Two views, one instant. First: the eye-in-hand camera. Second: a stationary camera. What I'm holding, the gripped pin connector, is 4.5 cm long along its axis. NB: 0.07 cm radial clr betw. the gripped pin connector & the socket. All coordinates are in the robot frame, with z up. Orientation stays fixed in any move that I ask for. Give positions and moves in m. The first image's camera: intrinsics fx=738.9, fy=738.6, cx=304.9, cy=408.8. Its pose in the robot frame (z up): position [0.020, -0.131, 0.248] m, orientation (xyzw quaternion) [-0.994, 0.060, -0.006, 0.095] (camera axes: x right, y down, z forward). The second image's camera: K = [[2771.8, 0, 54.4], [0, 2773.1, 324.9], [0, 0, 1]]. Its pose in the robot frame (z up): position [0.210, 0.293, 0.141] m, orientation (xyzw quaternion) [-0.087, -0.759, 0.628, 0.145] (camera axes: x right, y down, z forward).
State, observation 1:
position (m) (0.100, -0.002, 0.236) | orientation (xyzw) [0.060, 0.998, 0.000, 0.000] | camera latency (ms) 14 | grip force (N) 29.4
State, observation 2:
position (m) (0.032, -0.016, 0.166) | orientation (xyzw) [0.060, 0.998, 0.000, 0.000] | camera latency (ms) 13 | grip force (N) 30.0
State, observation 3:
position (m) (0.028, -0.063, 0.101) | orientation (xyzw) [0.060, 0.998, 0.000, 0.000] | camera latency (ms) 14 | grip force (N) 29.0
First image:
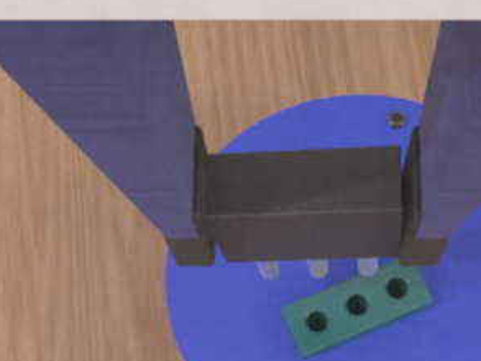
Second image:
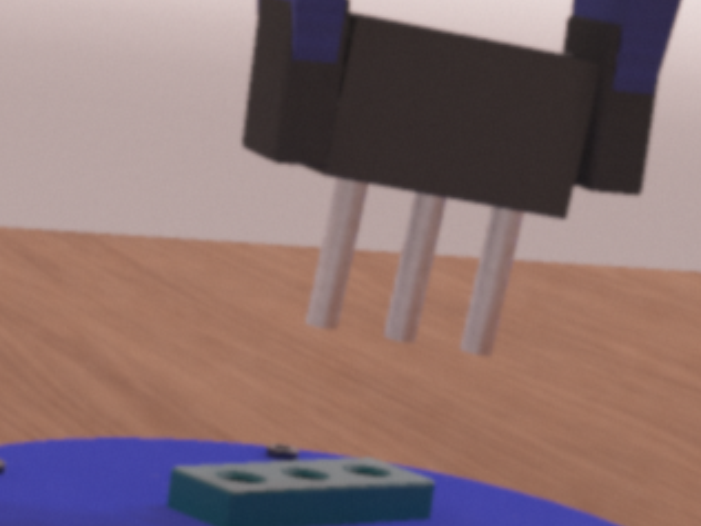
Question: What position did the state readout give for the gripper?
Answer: (0.028, -0.063, 0.101)
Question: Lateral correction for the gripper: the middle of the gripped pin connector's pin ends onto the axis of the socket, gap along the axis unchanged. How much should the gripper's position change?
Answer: (0.011, -0.003, 0.000)
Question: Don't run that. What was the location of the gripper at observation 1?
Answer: (0.100, -0.002, 0.236)
